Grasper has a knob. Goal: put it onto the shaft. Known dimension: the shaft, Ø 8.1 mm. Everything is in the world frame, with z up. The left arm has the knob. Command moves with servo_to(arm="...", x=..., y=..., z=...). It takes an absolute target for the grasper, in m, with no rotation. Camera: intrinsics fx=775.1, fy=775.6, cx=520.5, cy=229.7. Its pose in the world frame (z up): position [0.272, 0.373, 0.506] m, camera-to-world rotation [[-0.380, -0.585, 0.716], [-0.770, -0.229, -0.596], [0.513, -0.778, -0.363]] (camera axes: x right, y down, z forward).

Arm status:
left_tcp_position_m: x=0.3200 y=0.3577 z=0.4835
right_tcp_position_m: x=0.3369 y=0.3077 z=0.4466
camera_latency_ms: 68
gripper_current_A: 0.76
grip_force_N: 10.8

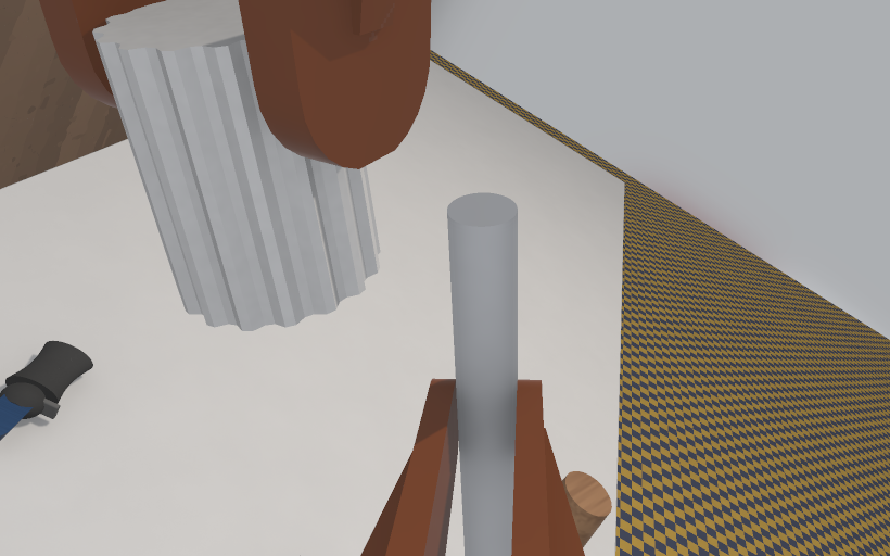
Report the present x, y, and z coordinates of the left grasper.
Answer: x=0.3200 y=0.3577 z=0.4835
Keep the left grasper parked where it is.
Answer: servo_to(arm="left", x=0.3200, y=0.3577, z=0.4835)
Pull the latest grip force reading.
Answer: 10.8 N
